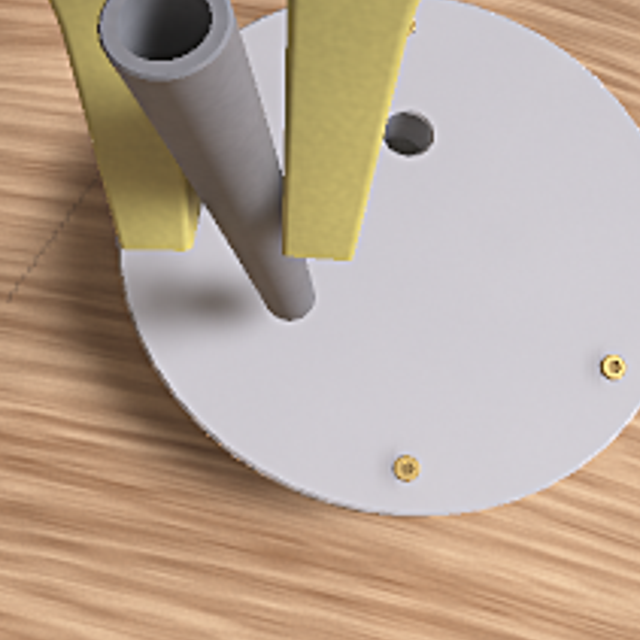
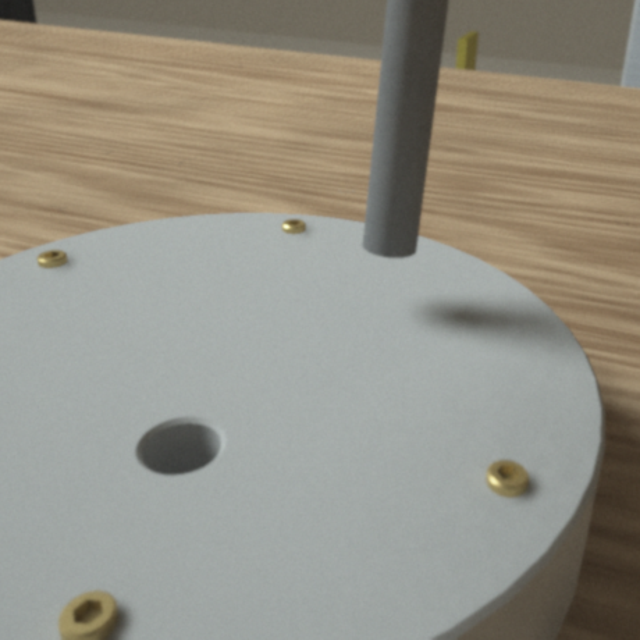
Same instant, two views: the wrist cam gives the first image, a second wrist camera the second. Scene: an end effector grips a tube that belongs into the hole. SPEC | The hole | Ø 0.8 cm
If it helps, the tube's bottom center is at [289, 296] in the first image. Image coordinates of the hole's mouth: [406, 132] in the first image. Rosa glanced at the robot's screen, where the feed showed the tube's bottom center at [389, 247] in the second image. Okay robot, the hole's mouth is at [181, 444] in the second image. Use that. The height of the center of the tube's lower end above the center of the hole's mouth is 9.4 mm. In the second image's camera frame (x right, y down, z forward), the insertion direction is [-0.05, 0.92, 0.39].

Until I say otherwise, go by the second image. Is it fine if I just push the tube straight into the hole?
Not yet. Tilt the tube's back end 4° left and 3° closer to the camera, pivoting on its bottom. Shift the tube 24 mm left and 27 mm closer to the camera. Then push it straight in.
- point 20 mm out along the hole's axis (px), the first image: [419, 84]
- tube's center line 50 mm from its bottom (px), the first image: [256, 219]
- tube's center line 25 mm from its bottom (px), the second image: [410, 63]
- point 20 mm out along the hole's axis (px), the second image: [167, 270]
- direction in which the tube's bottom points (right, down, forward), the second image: [-0.11, 0.94, 0.33]
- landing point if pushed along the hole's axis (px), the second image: [386, 307]
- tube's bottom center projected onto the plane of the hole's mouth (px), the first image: [290, 309]
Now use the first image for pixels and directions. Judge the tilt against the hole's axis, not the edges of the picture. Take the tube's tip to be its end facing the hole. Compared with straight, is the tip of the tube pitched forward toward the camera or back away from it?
The tip is pitched back away from the camera.
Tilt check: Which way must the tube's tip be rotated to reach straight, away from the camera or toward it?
The tip must be rotated 4° toward the camera.
